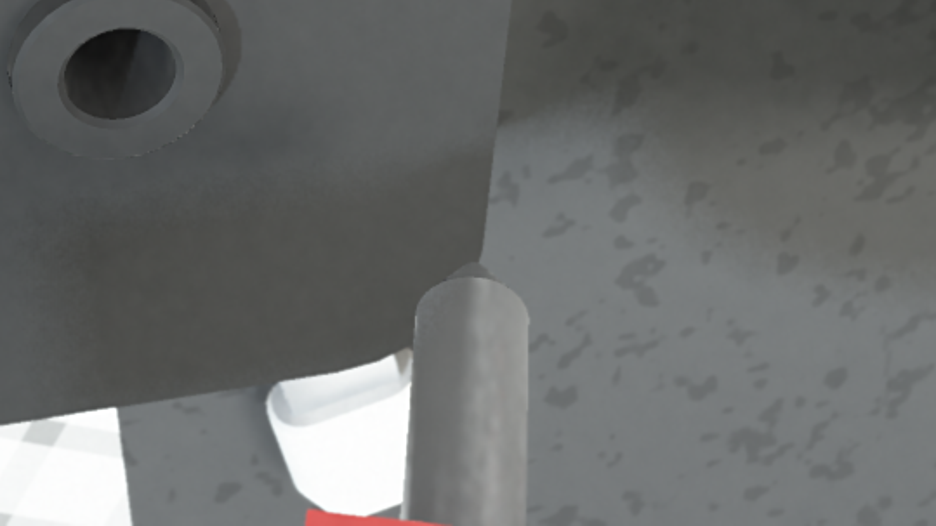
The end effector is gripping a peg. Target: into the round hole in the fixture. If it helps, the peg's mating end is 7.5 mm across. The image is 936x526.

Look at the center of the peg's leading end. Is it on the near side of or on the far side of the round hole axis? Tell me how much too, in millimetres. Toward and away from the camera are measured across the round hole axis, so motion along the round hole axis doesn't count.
15 mm to the far side

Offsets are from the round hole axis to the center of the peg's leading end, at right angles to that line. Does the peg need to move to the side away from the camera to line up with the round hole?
No

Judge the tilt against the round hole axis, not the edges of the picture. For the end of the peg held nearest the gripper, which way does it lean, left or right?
left

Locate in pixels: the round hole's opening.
(121, 78)

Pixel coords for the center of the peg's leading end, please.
(473, 271)

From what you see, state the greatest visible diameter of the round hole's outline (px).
114

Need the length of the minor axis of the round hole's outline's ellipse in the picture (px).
89

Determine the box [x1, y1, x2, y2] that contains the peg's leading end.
[461, 262, 486, 280]

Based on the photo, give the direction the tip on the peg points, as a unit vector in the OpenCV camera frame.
[0.08, -0.60, 0.80]

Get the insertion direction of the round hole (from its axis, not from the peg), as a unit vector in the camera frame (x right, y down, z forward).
[-0.25, -0.58, 0.78]

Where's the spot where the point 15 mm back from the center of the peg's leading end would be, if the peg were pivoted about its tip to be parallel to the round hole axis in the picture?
(546, 432)

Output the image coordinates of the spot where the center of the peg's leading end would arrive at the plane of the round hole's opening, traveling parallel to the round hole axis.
(415, 141)
